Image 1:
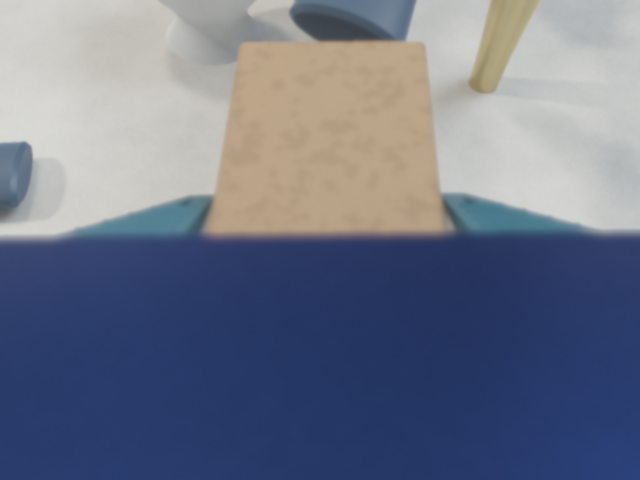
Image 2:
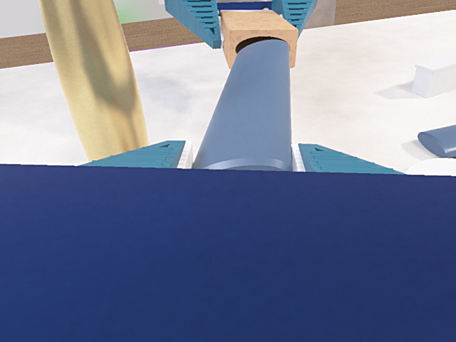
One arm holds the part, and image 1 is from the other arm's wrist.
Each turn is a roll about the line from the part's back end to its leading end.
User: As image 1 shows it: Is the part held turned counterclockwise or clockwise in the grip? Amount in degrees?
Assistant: clockwise, 15 degrees
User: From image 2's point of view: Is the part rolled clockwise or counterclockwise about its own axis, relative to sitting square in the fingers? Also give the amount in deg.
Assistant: counterclockwise, 15 degrees
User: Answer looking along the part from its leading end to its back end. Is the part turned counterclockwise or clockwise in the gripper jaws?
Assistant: clockwise
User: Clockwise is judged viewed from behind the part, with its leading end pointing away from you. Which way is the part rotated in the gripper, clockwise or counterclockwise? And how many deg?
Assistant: counterclockwise, 15 degrees
